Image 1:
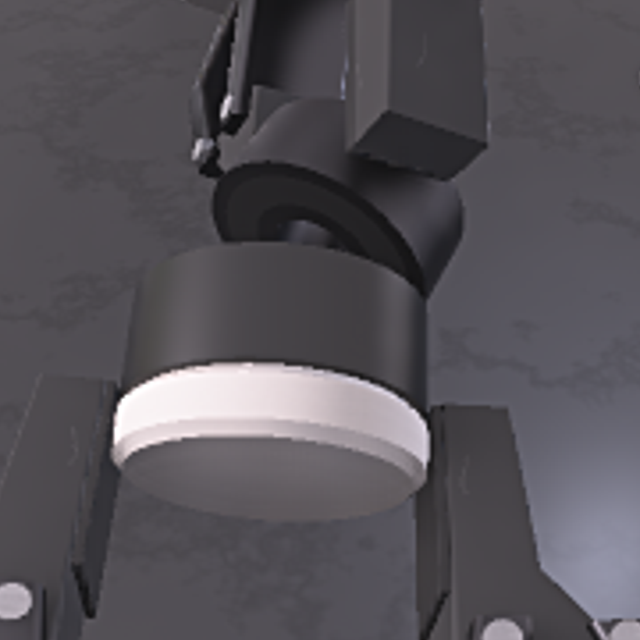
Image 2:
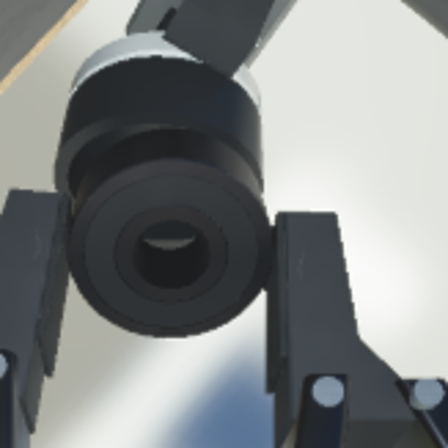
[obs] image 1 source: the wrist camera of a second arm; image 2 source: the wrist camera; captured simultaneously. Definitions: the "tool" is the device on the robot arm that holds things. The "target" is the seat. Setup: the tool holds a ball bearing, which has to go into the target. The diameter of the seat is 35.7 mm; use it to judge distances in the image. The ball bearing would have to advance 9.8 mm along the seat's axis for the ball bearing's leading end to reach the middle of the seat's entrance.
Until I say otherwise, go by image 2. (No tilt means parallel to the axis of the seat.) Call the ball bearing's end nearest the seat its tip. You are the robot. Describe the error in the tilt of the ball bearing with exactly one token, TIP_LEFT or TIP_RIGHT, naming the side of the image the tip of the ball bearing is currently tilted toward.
TIP_LEFT

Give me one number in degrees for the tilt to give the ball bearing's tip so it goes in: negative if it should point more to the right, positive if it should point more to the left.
-3°

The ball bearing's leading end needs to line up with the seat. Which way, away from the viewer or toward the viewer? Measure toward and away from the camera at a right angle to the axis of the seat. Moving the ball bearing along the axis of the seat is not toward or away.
away

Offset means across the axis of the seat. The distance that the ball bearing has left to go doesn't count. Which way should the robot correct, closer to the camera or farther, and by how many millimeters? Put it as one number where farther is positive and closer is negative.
+4 mm

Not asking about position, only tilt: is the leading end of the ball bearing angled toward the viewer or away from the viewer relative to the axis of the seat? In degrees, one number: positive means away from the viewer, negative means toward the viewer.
26

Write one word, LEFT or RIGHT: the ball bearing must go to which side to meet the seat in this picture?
LEFT

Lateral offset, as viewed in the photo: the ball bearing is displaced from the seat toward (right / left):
Right

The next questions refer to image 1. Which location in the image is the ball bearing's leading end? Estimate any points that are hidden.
(314, 254)

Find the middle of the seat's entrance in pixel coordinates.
(279, 316)

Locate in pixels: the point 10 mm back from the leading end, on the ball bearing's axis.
(345, 208)

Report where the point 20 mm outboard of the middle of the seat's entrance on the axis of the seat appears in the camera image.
(288, 197)

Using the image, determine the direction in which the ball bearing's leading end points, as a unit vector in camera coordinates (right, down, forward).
[-0.50, 0.69, -0.52]

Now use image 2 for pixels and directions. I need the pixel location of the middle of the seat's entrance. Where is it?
(157, 187)

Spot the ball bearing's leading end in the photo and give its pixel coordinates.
(169, 217)

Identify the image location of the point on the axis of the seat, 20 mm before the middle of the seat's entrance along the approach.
(149, 272)

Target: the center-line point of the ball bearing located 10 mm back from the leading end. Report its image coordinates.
(170, 242)

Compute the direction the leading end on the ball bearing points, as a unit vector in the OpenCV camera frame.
[-0.01, -0.27, 0.96]

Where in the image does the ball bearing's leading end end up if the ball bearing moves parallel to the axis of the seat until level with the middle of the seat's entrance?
(172, 176)

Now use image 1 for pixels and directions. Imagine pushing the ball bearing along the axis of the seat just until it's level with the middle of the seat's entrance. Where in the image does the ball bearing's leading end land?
(311, 315)
